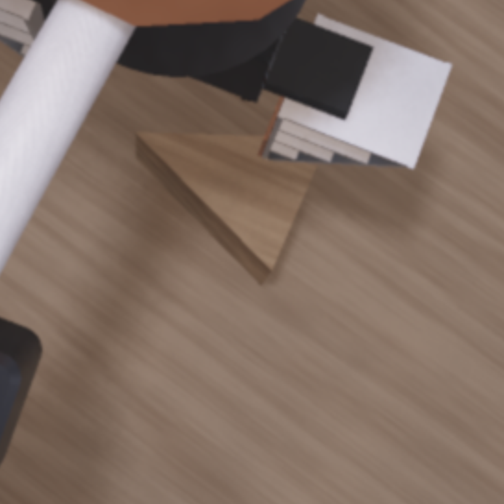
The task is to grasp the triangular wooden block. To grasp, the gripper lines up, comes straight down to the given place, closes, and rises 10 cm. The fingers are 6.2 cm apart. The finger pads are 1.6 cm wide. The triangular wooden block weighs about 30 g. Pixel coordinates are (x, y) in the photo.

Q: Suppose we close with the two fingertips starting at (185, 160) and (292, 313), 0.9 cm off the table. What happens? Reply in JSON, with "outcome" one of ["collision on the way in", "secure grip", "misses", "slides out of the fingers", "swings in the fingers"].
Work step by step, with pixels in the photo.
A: Way in: a finger hits the triangular wooden block at (191, 134).
Answer: {"outcome": "collision on the way in"}
